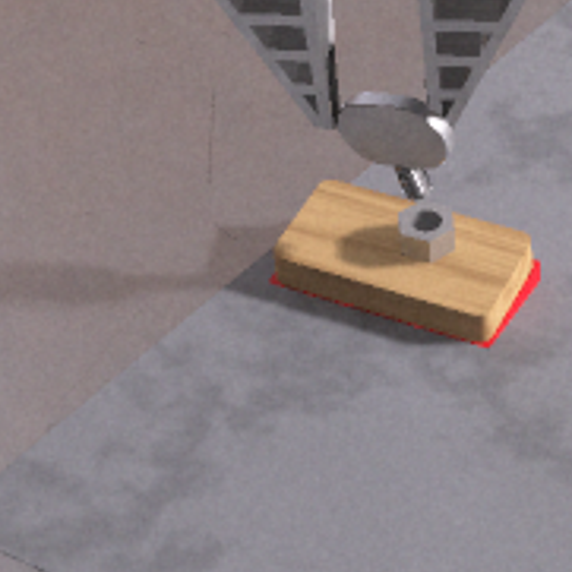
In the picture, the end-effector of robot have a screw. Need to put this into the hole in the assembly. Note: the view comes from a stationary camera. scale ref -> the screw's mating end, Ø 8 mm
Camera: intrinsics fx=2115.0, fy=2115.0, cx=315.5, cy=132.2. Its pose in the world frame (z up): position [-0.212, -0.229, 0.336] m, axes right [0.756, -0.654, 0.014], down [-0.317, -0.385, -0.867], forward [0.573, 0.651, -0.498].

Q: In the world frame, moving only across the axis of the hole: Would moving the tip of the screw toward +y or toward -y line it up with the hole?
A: -y

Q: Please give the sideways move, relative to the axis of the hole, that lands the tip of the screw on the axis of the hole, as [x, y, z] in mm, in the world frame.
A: [0.1, -2.3, -0.2]

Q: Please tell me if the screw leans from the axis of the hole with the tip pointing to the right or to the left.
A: Right

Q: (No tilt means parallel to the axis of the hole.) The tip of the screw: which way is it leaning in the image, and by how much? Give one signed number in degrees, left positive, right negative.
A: -14.0°

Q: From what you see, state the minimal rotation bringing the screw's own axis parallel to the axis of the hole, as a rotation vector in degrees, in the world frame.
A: [9, 11, 2]

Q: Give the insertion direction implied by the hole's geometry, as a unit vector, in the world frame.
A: [0.19, 0.08, -0.98]

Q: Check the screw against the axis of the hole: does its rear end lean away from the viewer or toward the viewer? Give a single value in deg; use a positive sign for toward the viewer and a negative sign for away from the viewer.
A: 0.1

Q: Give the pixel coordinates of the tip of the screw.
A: (418, 190)

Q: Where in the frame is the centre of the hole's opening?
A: (426, 220)

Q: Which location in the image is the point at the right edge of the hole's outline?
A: (441, 219)

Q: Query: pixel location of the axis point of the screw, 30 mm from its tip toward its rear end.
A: (386, 111)

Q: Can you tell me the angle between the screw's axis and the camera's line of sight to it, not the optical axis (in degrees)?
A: 49.5°

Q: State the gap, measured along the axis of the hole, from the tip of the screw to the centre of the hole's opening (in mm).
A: 9.8 mm

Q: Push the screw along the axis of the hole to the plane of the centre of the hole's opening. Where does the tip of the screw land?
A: (420, 216)

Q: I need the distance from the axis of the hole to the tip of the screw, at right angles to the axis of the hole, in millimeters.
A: 2.3 mm
